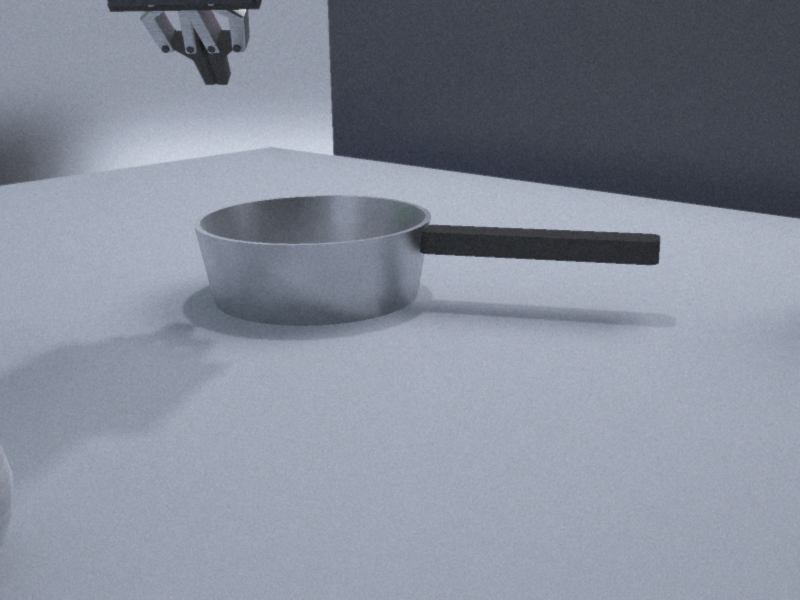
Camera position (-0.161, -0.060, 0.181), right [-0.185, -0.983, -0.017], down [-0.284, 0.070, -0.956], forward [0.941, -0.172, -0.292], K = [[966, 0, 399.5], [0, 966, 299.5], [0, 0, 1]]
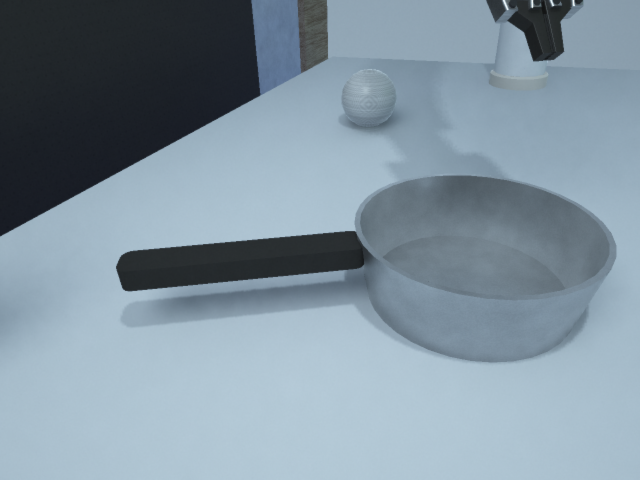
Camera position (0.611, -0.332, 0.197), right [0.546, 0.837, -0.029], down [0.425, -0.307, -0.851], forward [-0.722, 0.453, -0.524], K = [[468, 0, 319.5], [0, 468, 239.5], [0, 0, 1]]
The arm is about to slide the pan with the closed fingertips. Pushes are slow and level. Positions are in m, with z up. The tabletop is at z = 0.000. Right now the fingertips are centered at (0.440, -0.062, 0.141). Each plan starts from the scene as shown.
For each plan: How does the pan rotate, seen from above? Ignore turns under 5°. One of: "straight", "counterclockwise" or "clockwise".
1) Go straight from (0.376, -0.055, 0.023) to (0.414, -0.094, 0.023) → straight
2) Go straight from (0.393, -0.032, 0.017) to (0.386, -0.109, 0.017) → counterclockwise
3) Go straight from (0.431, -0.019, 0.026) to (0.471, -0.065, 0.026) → clockwise
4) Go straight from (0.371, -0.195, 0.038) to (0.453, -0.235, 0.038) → counterclockwise
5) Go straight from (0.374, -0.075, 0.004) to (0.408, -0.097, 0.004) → straight
